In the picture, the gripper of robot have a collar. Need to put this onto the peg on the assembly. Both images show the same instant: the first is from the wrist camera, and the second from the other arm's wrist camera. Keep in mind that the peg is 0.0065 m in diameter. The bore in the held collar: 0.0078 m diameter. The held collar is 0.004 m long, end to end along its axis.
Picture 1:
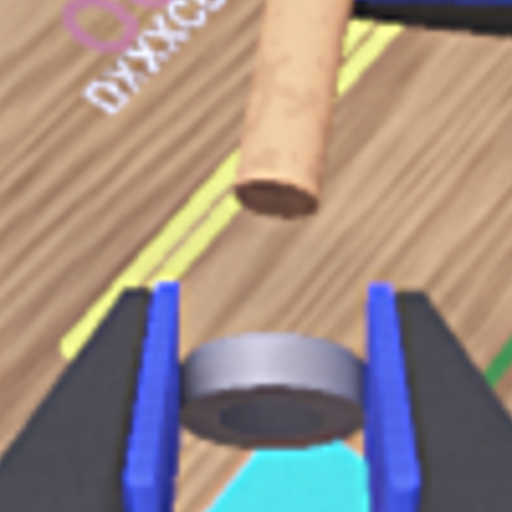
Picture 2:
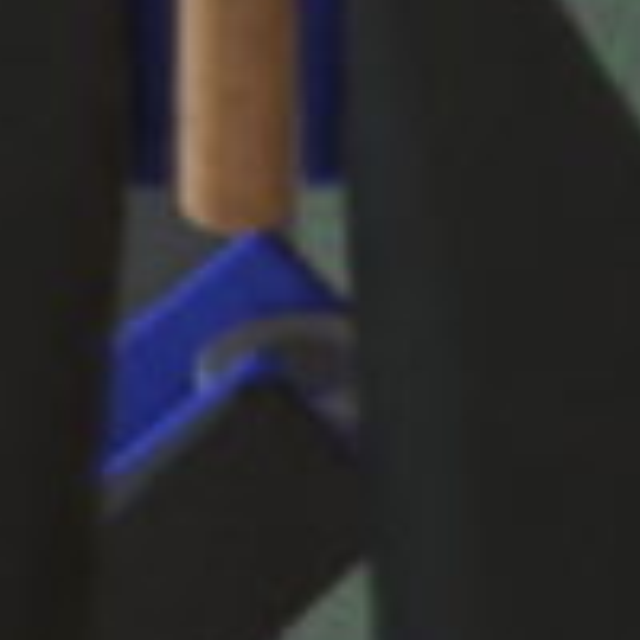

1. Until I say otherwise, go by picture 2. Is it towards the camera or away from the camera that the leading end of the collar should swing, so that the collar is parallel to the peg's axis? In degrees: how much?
Towards, 8.2 degrees
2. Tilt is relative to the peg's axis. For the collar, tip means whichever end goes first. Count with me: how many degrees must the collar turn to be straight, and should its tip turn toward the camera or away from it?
8.2 degrees, toward the camera.
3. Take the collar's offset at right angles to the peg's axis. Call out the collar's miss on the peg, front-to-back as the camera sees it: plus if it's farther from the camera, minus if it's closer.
-1.5 mm
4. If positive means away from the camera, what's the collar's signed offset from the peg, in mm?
-1.5 mm
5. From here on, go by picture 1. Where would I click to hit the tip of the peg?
(275,199)
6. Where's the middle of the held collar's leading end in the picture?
(272,367)
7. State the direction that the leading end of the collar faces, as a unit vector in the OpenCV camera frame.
[0.01, -0.93, 0.38]
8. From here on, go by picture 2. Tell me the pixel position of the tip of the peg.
(235,202)
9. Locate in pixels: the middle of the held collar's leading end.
(306,365)
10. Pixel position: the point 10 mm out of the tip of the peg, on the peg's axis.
(234,332)
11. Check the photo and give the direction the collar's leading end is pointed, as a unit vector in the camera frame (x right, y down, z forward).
[0.01, -0.95, -0.31]
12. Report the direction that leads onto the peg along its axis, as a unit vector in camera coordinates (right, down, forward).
[0.01, -0.90, -0.45]
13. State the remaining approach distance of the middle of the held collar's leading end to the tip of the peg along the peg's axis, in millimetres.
11.3 mm
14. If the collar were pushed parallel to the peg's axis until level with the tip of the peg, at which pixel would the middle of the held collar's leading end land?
(309,217)
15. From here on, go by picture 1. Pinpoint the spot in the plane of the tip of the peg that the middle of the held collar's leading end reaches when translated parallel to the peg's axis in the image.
(295,228)
